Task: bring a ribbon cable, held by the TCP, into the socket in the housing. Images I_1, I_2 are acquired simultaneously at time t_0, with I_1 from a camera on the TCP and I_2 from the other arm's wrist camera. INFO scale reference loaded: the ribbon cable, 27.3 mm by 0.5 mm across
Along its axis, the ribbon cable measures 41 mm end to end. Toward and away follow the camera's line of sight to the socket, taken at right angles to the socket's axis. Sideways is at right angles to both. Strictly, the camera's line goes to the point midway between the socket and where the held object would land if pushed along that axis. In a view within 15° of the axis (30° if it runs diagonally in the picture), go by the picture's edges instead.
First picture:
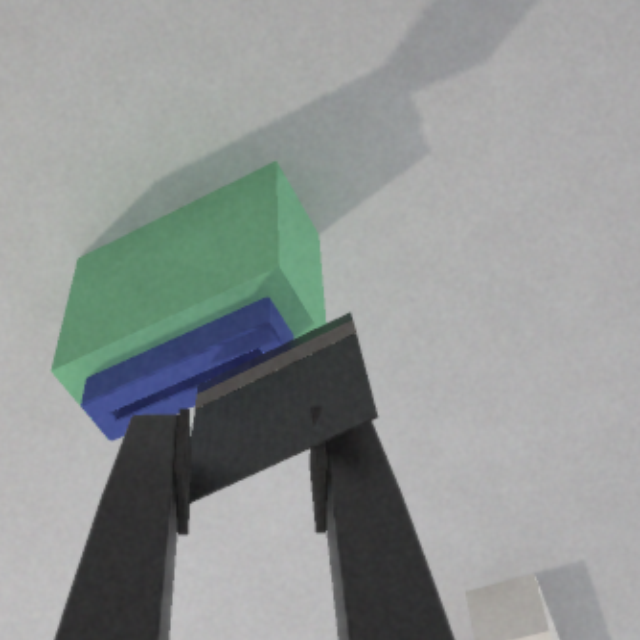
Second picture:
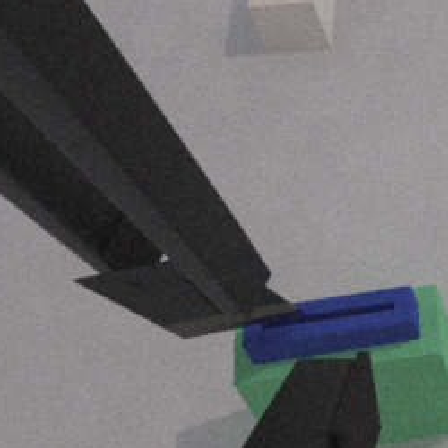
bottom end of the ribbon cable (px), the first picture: (273, 350)
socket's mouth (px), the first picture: (185, 385)
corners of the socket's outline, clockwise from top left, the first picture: (110, 413), (258, 348), (264, 356), (116, 420)
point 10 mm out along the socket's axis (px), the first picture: (182, 425)
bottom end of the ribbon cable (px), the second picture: (244, 326)
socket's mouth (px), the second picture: (327, 315)
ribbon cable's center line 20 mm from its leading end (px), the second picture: (198, 298)
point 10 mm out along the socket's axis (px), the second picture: (314, 289)
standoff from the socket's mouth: 2 mm
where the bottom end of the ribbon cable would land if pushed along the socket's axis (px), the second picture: (247, 331)
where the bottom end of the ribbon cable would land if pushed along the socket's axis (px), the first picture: (273, 342)

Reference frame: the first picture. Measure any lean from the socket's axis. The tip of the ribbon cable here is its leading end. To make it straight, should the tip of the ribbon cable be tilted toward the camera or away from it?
The tip should be tilted 17° toward the camera.

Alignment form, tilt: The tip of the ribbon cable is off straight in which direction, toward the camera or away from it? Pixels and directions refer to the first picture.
The tip is off straight by 17° away from the camera.

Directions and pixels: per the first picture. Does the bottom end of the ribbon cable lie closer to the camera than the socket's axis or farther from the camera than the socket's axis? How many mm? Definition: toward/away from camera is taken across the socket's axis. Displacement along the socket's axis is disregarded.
9 mm closer

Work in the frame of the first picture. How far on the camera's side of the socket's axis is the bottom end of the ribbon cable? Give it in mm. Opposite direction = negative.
+9

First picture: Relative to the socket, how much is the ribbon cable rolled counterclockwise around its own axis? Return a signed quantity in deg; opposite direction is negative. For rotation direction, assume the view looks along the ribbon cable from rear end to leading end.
-1

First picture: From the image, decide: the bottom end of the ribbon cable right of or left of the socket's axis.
right

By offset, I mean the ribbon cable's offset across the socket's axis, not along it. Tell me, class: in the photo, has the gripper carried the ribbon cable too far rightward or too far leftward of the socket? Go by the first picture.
It has carried it too far rightward.

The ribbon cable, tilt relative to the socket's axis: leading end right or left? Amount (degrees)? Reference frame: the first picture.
1° right

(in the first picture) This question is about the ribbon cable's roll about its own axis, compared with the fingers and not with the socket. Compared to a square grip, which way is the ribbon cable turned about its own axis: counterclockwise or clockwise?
counterclockwise

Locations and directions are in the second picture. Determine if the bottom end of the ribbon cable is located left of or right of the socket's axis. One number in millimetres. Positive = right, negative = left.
-16

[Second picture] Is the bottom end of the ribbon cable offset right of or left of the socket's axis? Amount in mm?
16 mm left
